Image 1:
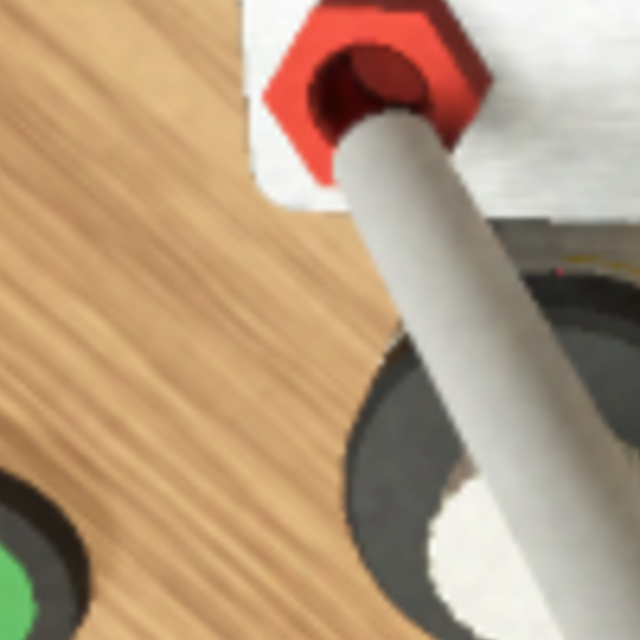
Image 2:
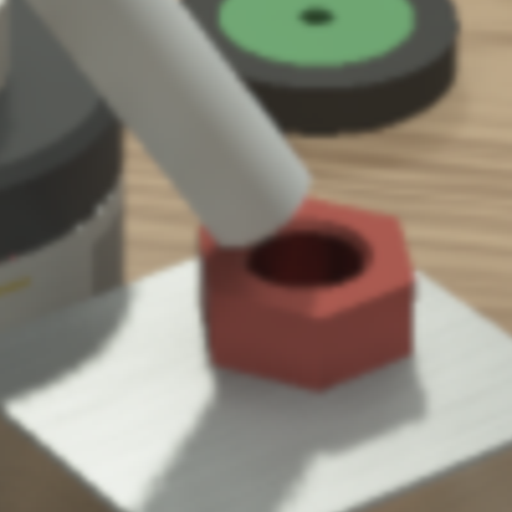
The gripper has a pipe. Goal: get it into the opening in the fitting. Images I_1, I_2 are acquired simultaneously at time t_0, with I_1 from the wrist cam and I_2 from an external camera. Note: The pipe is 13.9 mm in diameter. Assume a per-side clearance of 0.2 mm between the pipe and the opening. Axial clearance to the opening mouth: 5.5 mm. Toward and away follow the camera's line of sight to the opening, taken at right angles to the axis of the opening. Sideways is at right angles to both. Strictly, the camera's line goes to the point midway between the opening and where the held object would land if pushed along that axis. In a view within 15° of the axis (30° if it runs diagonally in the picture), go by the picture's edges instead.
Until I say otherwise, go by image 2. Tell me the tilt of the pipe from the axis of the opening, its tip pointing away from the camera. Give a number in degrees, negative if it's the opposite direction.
+7
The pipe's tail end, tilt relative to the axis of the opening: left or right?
Left
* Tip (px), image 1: [385, 158]
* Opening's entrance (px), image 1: [370, 102]
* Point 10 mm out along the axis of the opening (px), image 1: [352, 131]
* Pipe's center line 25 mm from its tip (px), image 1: [450, 278]
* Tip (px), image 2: [259, 203]
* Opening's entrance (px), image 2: [305, 253]
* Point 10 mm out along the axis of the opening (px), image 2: [307, 182]
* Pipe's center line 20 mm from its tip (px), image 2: [171, 89]
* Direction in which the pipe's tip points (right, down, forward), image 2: [0.54, 0.69, 0.47]
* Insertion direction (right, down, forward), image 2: [0.01, 0.87, 0.49]
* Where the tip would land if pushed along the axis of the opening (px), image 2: [259, 242]
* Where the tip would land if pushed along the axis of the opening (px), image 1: [395, 141]
